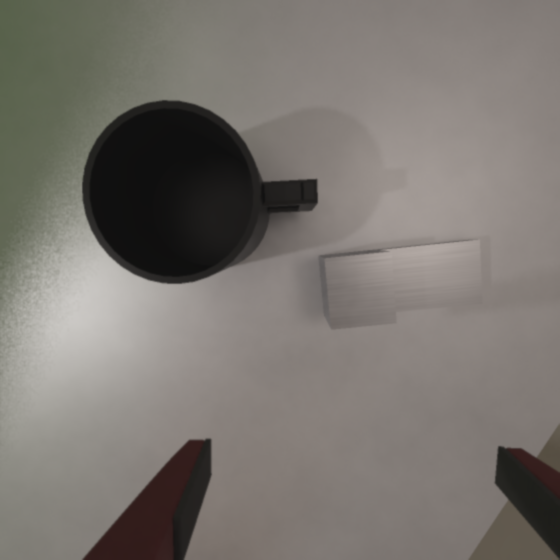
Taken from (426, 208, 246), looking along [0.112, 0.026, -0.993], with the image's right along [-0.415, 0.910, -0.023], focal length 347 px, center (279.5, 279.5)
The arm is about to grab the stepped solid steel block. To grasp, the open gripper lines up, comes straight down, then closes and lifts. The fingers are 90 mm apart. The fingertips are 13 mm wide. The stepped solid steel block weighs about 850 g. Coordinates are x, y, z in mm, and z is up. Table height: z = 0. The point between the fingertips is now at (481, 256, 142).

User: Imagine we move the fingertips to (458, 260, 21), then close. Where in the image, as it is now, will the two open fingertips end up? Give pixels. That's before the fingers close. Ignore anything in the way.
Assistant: (272, 316) and (409, 319)

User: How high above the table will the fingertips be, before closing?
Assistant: 21 mm

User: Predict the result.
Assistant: It's held firmly, and lifts cleanly.
